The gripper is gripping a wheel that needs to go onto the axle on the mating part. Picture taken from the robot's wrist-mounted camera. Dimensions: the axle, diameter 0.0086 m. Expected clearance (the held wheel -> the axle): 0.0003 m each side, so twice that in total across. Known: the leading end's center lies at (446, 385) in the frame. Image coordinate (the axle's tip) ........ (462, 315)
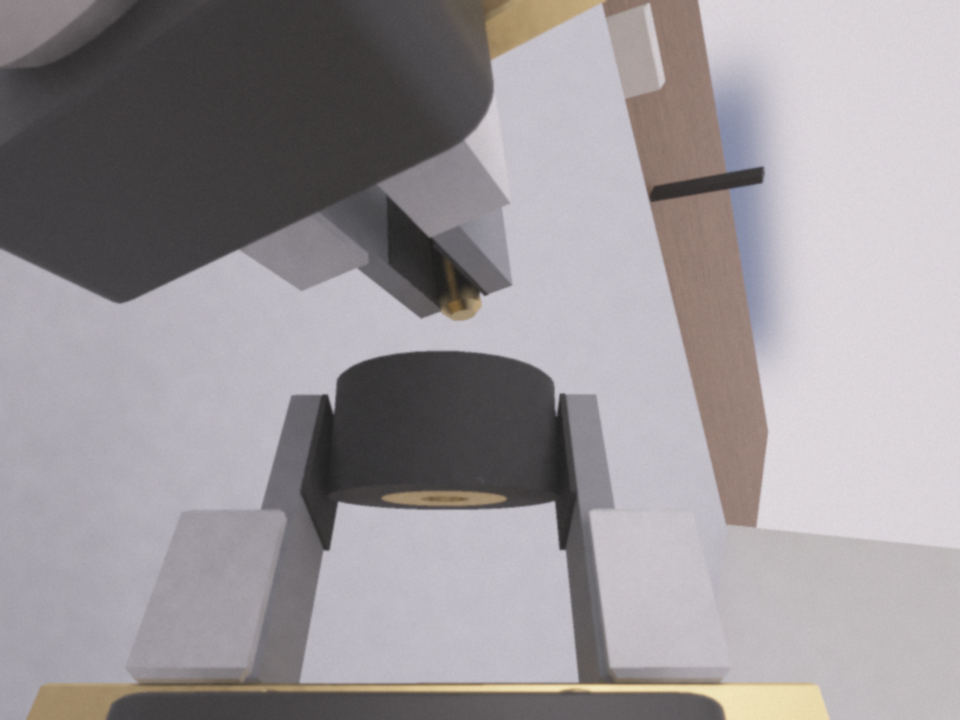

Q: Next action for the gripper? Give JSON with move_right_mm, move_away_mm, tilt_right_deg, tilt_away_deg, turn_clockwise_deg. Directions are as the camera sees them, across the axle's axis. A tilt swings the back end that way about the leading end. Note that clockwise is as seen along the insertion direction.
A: {"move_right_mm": 5.7, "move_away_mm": 0.4, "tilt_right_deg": 10, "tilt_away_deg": 0, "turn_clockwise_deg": 0}
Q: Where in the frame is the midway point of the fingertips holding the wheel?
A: (446, 426)
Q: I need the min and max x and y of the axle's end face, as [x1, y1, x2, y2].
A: [450, 310, 475, 321]
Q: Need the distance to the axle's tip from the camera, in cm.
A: 12.7 cm
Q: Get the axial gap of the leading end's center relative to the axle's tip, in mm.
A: 14.1 mm
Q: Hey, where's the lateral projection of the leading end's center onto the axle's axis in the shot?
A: (475, 380)
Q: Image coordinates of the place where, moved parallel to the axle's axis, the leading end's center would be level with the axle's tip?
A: (435, 319)
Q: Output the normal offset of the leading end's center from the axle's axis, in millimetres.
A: 5.7 mm
